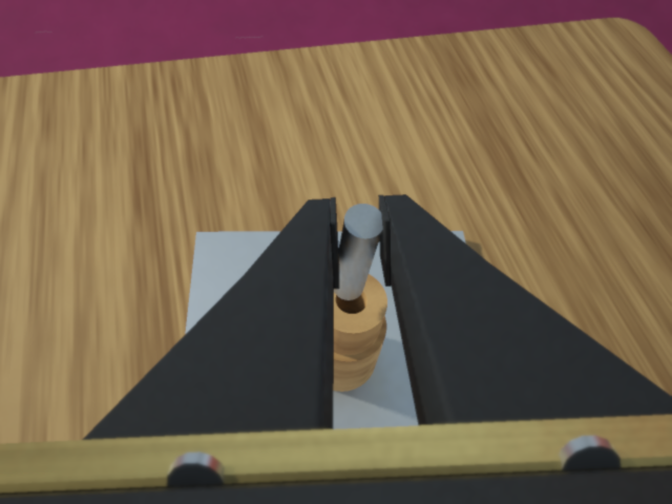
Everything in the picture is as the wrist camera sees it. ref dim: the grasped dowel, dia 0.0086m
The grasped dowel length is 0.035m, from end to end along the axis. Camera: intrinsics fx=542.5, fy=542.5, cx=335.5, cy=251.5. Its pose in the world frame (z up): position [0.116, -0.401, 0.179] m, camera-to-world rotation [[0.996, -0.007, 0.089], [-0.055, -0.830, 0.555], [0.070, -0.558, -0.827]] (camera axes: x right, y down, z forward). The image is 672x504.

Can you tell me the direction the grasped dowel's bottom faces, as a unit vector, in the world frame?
[0.00, 0.12, -0.99]

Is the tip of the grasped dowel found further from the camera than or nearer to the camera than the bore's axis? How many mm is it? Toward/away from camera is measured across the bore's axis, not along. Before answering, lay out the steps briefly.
Bottom at (348, 285), bore at (351, 299)
Gap along the axis ≈ 8.2 mm
Pushed straight in, it lands at (345, 299)
Its miss has a component of 1.1 px nearer to the camera
Scale that way ≈ 3.1 px/mm
Offset = 1.1 / 3.1 = 0.4 mm
Final answer: 0.4 mm nearer

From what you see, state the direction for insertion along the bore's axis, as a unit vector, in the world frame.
[0.00, 0.00, -1.00]

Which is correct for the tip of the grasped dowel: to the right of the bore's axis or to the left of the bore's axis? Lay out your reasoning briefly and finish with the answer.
Bottom at (348, 285), bore at (351, 299)
Gap along the axis ≈ 8.2 mm
Pushed straight in, it lands at (345, 299)
Its miss has a component of 5.7 px to the left
Scale that way ≈ 3.55 px/mm
Offset = 5.7 / 3.55 = 1.6 mm
Final answer: left

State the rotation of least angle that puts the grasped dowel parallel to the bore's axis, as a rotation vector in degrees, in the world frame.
[-7, 0, 0]

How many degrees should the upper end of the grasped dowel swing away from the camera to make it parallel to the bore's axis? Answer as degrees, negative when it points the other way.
7

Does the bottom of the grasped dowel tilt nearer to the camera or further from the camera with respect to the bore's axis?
further

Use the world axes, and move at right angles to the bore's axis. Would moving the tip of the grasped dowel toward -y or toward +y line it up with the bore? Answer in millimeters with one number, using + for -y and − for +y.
0.0

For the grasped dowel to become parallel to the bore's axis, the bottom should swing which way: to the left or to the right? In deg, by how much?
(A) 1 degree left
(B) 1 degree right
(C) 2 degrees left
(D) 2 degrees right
D

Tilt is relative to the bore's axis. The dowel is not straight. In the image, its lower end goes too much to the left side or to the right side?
left
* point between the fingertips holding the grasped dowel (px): (358, 226)
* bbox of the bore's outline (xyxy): [335, 286, 367, 314]
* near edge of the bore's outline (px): (348, 313)
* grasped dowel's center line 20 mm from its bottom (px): (356, 251)
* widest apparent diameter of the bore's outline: 32 px
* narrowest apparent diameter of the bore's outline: 28 px
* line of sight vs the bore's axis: 29 degrees
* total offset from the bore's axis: 1.7 mm
